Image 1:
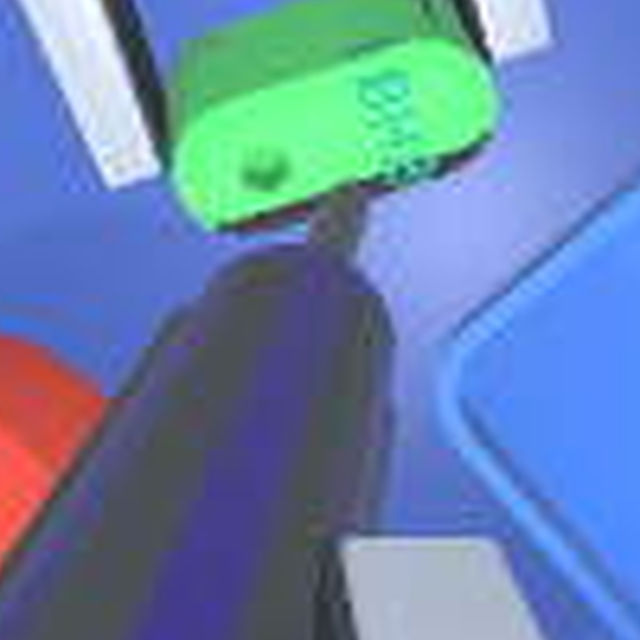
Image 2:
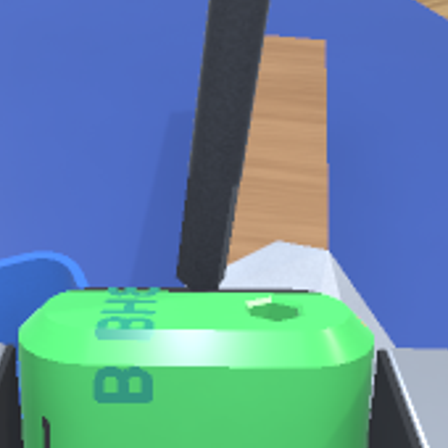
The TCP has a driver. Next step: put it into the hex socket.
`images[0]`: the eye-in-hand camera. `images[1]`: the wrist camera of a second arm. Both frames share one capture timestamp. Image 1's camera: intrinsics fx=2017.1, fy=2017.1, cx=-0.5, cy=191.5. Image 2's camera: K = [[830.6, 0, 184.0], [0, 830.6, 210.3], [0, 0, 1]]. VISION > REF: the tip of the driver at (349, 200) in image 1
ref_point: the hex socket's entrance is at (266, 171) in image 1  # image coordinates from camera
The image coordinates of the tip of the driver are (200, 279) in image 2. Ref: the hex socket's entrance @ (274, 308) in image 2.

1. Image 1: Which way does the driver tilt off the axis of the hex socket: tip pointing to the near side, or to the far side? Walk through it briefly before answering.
Tip at (349, 200)
50 mm back along its center line: (291, 342)
If it were straight, that would be at (444, 528)
The difference has a component of 194.2 px to the near side
At about 14.32 px/mm, that's 194.2 / 14.32 = 13.6 mm
Its back end leans asin(13.6 / 50) = 16° that way, so its tip points to the far side
Answer: far side
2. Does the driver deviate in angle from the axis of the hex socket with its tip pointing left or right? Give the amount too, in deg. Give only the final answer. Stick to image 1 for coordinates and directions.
right, 7°
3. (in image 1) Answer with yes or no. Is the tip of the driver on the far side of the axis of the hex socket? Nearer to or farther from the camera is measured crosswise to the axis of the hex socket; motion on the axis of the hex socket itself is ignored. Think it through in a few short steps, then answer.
Image 1: tip at (349, 200), hex socket at (266, 171)
Image 2: tip at (200, 279), hex socket at (274, 308)
Let g be the gap along the axis, d the offset away from image 1's camera, and s the offset to the right in image 1
s ≈ 6.1 mm
In image 1 it looks 3.7 mm out along the axis: 0.39 g + 0.92 d - 0.04 s = 3.7
In image 2 it looks 2.1 mm out along the axis: 0.93 g + 0.37 d - 0.01 s = 2.1
Solving: g = 0.7 mm, d = 4.0 mm
Answer: yes
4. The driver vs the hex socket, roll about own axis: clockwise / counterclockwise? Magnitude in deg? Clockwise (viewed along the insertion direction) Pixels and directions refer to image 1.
Hard to tell from this view: somewhere between 38° clockwise and 7° clockwise. I'd look again from closer, or from another side.
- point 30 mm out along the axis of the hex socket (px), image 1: (299, 337)
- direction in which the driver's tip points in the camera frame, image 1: [0.24, -0.17, 0.96]
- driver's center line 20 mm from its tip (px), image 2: (232, 50)
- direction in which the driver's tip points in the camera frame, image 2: [-0.10, 0.85, 0.52]
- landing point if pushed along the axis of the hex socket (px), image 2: (199, 287)
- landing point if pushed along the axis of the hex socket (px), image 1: (348, 197)
